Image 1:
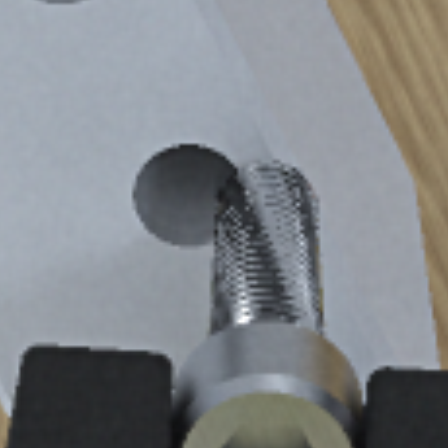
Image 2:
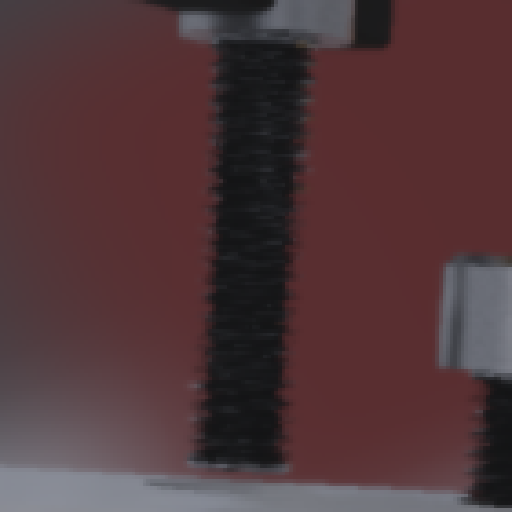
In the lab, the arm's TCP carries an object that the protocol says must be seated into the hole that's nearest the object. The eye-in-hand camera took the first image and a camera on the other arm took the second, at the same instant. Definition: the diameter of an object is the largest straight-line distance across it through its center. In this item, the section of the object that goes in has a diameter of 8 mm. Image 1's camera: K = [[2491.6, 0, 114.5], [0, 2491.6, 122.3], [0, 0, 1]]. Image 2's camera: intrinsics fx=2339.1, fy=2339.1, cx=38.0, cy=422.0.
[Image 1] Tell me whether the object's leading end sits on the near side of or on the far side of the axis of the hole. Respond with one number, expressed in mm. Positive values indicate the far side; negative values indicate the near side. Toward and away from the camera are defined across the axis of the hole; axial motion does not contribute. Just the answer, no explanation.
0

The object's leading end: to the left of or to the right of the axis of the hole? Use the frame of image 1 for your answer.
Right
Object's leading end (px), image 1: [266, 206]
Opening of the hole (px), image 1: [189, 196]
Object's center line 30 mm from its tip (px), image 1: [267, 398]
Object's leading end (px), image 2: [238, 468]
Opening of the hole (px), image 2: [203, 486]
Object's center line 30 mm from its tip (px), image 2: [264, 51]
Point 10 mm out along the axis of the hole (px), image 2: [212, 344]
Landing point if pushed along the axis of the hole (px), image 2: [237, 482]
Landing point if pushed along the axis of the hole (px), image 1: [266, 200]

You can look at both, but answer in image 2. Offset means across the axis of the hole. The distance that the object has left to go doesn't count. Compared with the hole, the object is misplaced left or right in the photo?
Right
